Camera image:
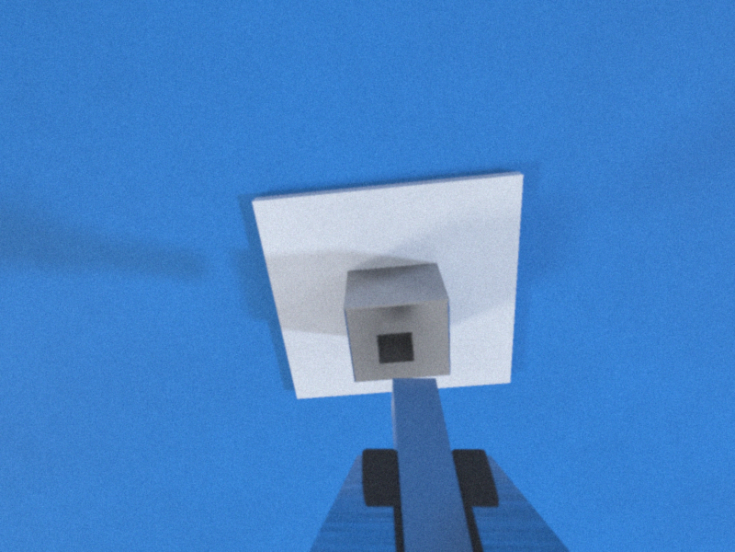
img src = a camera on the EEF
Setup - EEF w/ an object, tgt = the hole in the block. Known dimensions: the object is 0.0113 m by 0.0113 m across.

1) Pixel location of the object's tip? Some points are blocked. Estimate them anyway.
(412, 393)

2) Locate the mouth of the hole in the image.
(395, 348)

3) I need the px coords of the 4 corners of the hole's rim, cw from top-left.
(376, 334), (412, 331), (414, 361), (379, 363)

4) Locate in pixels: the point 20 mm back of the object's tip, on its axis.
(421, 455)

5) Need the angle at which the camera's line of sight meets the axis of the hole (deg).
36

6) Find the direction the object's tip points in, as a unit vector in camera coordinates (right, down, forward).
[0.00, -0.45, 0.90]

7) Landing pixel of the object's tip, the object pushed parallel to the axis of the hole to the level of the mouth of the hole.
(405, 339)

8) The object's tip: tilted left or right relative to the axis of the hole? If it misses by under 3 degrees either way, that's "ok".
ok

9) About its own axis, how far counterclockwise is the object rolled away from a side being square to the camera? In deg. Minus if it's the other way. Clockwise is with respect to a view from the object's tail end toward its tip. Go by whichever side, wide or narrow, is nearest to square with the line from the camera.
-9

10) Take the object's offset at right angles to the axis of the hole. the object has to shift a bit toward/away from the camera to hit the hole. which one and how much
away, 2.9 mm

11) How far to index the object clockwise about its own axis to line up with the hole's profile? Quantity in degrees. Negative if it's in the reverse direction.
-6

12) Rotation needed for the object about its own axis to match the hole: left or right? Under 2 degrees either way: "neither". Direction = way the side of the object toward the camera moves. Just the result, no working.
Left
